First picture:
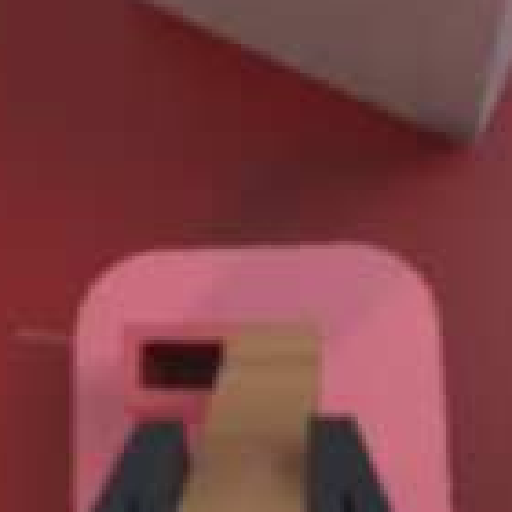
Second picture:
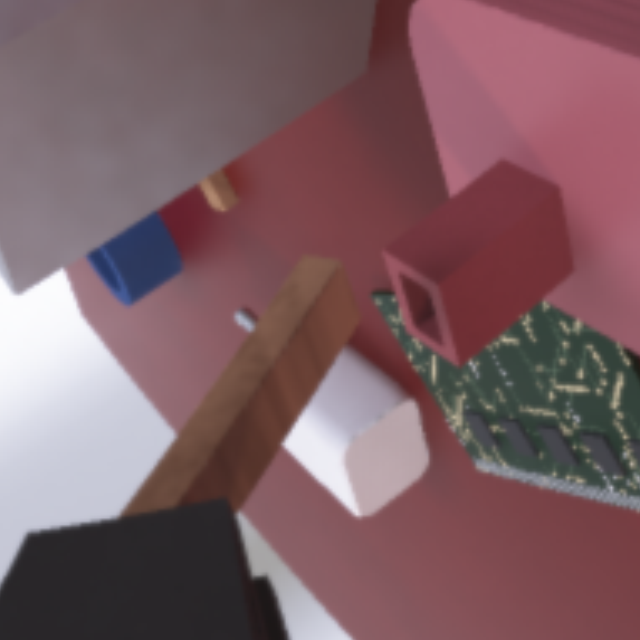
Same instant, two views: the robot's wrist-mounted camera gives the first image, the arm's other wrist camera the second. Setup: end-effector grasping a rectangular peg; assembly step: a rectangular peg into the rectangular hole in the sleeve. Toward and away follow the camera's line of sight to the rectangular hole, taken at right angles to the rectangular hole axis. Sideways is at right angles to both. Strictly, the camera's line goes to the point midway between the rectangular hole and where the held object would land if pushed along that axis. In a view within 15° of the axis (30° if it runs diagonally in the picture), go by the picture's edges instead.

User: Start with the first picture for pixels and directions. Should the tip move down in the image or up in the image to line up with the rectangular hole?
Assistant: Down
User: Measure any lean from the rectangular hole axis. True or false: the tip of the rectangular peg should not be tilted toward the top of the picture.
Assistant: True
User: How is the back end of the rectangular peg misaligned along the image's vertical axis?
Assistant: Tilted down
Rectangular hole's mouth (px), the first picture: (182, 364)
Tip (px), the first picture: (276, 346)
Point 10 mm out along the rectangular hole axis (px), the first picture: (168, 350)
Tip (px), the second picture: (332, 287)
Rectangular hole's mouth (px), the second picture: (421, 309)
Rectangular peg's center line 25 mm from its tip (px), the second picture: (206, 476)
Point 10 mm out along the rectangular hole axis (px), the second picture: (351, 363)
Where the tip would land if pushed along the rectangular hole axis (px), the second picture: (399, 238)
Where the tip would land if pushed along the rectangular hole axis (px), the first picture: (282, 359)
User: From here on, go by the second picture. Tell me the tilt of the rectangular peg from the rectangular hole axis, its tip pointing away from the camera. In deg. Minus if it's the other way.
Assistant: 18
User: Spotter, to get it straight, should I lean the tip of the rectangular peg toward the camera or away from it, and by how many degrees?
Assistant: Toward the camera, 18°
